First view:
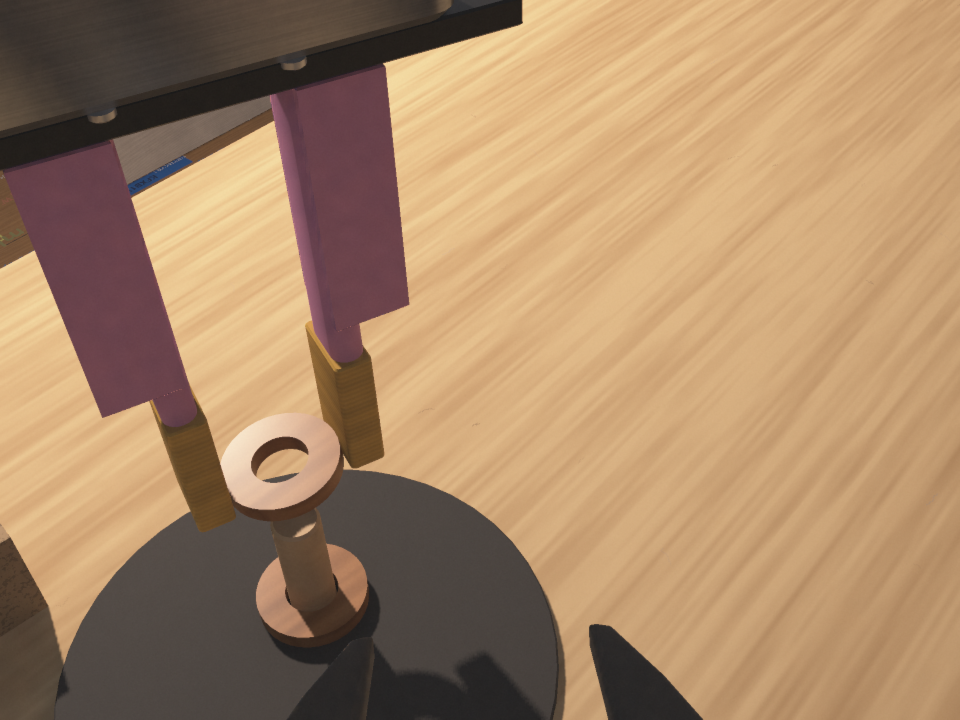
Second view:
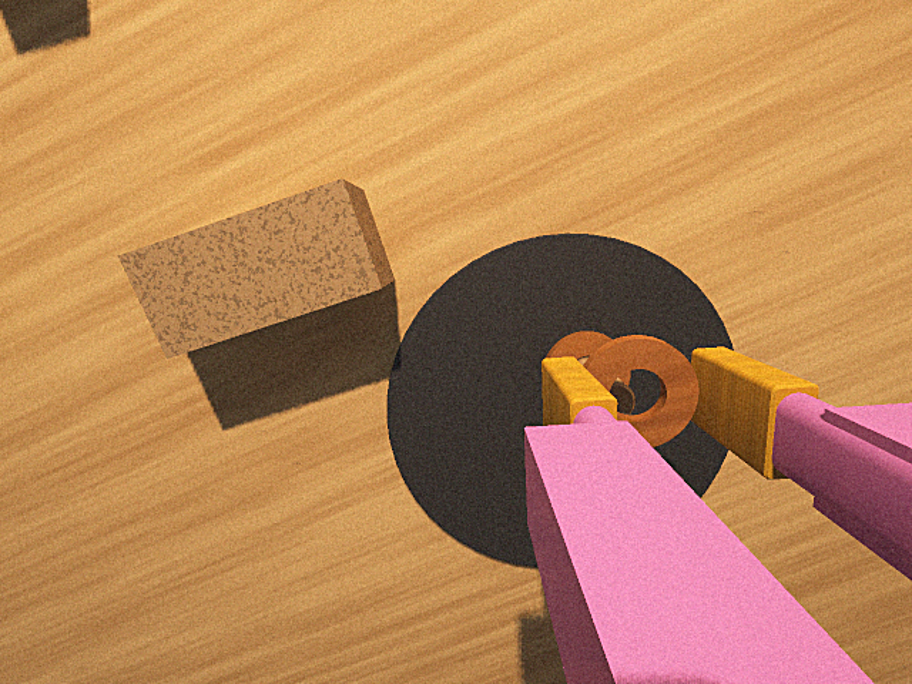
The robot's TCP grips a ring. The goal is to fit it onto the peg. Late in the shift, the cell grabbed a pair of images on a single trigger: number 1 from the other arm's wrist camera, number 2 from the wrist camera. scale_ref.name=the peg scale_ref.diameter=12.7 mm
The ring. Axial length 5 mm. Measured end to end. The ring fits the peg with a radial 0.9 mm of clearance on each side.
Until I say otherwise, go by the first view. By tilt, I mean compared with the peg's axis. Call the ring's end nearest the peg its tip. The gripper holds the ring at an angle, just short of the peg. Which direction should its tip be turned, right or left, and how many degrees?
Left, 5 degrees
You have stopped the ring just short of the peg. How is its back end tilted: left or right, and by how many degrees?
Left, 5°
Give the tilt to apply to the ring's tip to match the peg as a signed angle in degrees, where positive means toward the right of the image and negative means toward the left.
-5°
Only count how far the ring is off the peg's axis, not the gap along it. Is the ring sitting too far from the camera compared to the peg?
Yes
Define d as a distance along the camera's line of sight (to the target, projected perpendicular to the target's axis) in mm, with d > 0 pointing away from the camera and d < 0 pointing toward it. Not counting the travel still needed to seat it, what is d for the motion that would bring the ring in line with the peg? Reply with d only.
-7.4
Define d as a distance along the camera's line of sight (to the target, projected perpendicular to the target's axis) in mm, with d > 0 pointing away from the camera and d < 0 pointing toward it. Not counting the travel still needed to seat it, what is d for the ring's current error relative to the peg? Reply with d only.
7.4
